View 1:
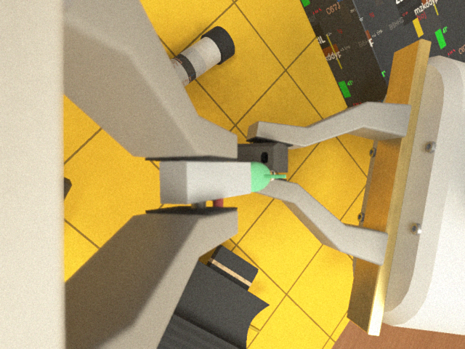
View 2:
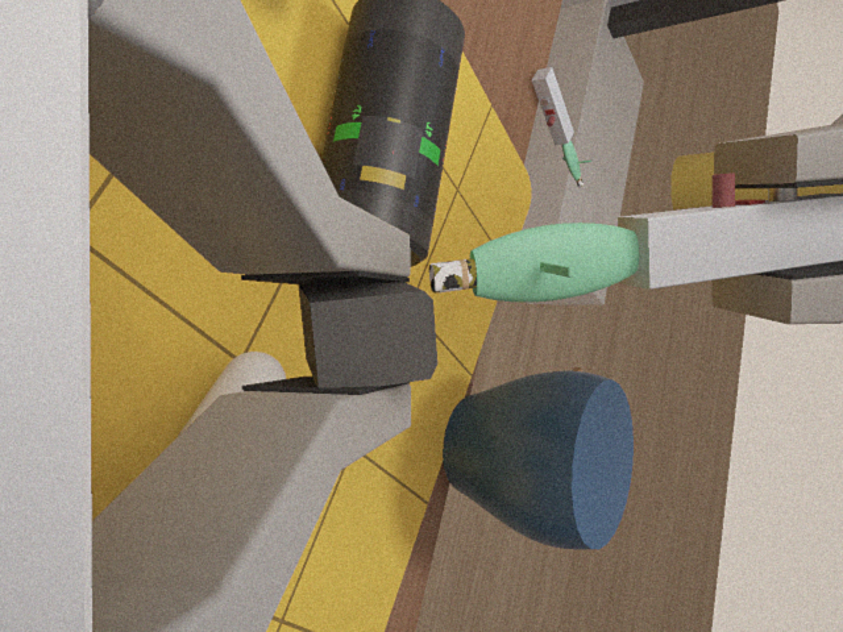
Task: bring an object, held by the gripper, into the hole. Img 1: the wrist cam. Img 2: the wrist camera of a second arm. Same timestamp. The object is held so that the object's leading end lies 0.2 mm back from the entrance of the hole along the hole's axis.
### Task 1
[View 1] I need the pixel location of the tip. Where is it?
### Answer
(272, 175)
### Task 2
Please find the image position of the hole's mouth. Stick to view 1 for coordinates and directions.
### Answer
(264, 157)
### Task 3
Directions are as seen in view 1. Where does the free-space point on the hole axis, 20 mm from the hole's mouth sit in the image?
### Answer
(245, 155)
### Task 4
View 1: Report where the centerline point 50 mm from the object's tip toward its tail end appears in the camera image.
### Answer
(209, 180)
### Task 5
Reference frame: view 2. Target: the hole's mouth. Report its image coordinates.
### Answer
(428, 327)
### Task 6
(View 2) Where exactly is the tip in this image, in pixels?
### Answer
(432, 278)
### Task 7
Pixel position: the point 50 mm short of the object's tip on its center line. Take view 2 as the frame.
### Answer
(749, 237)
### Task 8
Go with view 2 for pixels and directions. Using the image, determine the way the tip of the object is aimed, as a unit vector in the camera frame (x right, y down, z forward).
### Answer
[-0.96, 0.14, -0.26]
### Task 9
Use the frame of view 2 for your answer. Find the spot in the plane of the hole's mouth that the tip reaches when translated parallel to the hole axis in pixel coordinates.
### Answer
(430, 278)
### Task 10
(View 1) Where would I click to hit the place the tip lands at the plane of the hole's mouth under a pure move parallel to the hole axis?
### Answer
(272, 175)
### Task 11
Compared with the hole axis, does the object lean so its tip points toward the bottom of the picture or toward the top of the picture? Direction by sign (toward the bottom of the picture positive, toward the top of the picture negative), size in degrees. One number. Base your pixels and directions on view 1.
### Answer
-1
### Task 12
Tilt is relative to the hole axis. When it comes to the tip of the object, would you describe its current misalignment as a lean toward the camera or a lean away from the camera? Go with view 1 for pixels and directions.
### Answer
Toward
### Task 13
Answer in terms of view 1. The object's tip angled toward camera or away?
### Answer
toward
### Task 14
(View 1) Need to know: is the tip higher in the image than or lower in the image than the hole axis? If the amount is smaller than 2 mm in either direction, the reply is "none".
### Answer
Lower
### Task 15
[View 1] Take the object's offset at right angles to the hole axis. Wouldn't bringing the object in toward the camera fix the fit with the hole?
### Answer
No
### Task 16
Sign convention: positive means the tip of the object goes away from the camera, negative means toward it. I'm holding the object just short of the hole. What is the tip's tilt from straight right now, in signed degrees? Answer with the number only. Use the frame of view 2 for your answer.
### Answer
-2
